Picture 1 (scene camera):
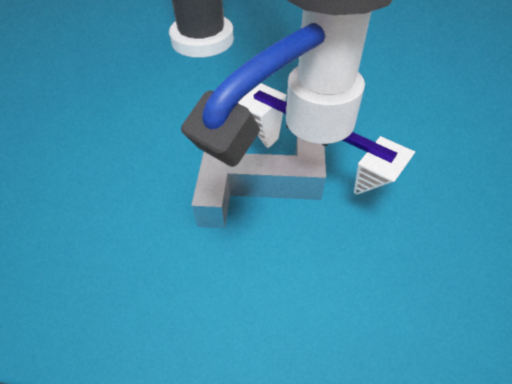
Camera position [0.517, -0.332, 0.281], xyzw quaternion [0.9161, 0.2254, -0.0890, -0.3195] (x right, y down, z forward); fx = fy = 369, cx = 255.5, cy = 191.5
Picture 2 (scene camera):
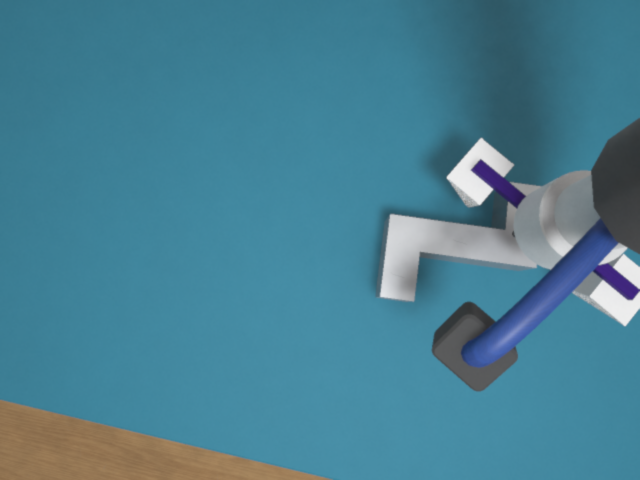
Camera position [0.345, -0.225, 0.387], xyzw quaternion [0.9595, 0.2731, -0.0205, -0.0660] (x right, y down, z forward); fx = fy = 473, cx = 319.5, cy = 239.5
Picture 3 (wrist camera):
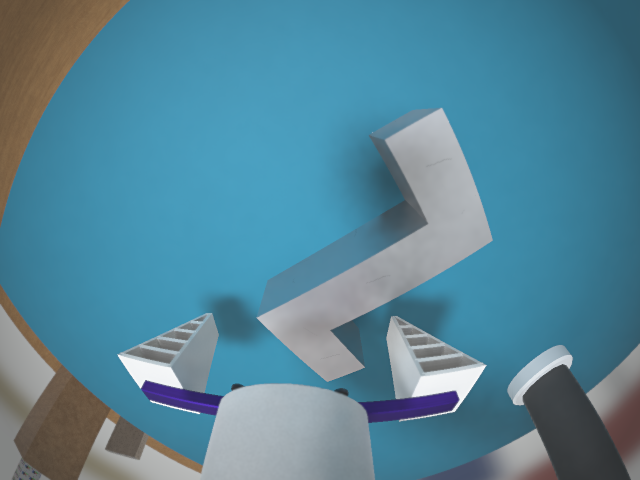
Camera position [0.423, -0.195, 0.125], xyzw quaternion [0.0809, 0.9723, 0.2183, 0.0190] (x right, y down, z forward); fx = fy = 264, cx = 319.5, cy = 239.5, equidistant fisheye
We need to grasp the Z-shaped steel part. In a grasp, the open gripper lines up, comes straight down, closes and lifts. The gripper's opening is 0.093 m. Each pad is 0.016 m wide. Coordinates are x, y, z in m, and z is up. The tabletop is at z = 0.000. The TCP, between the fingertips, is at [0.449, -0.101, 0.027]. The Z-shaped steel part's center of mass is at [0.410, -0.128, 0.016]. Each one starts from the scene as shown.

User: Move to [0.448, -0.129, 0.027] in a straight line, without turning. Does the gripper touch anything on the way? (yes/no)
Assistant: yes

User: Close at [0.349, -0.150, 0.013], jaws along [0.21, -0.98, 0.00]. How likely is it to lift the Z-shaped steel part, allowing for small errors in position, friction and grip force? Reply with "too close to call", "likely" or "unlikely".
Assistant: unlikely

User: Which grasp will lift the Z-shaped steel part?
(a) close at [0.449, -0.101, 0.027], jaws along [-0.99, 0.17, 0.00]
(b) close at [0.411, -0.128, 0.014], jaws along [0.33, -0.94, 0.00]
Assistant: (b)

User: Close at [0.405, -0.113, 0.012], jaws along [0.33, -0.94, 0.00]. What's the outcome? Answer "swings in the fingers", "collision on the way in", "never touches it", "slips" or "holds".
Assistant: holds

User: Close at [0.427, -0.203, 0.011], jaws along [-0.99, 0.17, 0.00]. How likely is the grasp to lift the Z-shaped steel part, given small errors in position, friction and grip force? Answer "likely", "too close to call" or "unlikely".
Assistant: unlikely

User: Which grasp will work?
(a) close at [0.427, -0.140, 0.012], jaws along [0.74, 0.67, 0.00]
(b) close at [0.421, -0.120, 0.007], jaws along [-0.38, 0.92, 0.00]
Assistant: (b)

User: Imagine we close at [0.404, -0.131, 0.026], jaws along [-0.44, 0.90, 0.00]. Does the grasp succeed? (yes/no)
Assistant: yes

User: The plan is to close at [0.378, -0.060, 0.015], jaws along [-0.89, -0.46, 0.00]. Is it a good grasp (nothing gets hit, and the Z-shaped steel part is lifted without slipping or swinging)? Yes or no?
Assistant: No
